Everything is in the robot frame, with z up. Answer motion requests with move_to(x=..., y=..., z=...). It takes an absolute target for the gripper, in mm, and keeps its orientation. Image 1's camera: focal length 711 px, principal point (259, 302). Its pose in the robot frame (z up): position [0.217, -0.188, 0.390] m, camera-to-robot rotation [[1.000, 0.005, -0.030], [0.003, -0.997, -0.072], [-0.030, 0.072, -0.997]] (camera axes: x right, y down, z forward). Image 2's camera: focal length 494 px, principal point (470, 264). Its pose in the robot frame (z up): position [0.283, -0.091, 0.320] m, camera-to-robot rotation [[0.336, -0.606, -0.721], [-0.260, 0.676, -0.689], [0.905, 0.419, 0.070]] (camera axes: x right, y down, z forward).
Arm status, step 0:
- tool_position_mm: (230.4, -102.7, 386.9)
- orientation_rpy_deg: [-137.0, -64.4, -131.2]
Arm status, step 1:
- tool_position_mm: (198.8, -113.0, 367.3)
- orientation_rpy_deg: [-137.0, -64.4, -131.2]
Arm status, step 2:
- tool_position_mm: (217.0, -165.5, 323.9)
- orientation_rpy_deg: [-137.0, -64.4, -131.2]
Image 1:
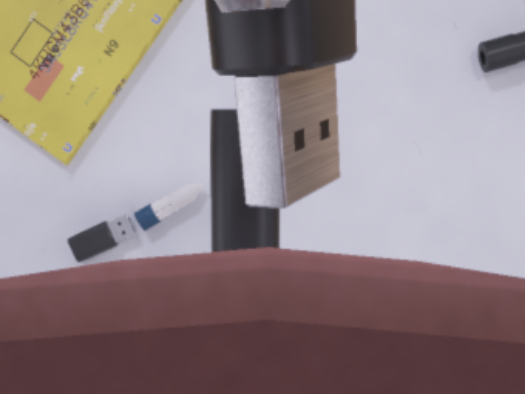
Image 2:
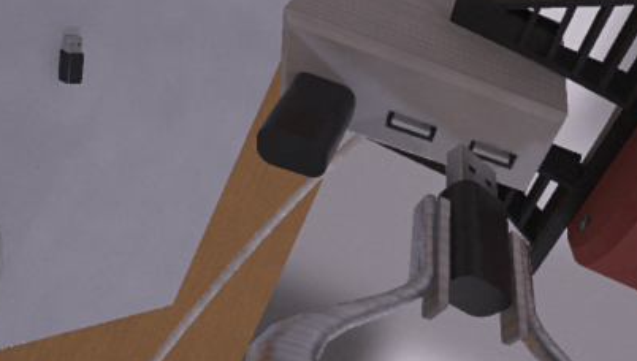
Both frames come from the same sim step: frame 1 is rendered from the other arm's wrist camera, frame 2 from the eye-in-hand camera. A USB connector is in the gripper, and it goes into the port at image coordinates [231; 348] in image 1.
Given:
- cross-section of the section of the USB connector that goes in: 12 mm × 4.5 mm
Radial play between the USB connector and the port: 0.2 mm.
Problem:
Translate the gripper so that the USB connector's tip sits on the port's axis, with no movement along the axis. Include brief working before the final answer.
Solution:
Now at (217.0, -165.5, 323.9)
Move by (-6.1, -1.0, 6.0)
x: 217.0 - 6.1 = 210.9
y: -165.5 - 1.0 = -166.5
z: 323.9 + 6.0 = 329.9
=> move_to(x=210.9, y=-166.5, z=329.9)
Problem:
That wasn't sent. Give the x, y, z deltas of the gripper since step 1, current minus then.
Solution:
(18.2, -52.5, -43.4)
